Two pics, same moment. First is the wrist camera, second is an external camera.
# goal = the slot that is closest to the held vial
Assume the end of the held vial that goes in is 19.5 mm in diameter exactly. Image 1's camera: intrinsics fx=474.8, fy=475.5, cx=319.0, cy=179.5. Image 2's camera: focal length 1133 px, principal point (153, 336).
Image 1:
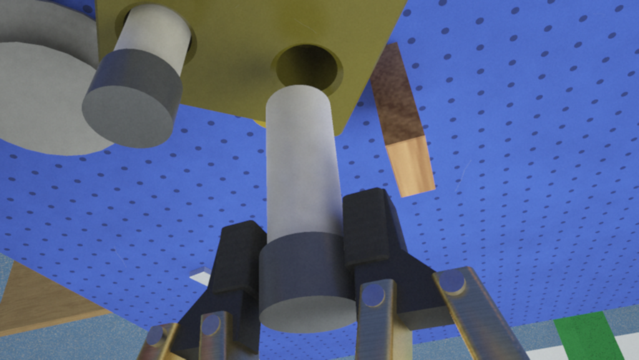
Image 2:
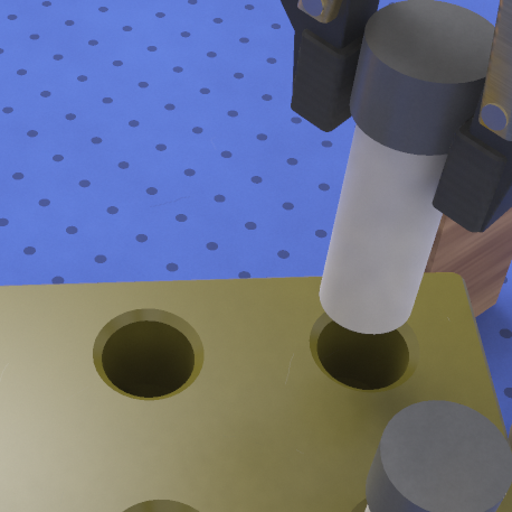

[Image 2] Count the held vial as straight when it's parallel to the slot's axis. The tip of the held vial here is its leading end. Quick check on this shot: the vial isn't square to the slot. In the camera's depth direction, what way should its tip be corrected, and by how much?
Away from the camera, 4.6°

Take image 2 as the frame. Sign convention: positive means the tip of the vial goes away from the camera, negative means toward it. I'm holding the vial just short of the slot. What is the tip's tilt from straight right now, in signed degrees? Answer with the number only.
-4.6

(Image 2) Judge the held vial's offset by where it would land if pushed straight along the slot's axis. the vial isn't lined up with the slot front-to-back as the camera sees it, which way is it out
forward, toward the camera

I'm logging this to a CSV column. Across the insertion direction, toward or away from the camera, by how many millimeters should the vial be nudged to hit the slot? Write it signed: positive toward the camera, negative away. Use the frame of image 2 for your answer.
-5.0

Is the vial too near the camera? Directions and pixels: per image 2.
Yes

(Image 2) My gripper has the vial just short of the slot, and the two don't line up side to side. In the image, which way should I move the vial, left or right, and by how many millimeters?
Right, 2.6 mm

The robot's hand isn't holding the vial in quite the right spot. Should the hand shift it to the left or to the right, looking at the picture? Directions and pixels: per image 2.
It should shift it to the right.

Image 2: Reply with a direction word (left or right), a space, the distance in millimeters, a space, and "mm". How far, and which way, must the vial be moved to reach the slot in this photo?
right 2.6 mm
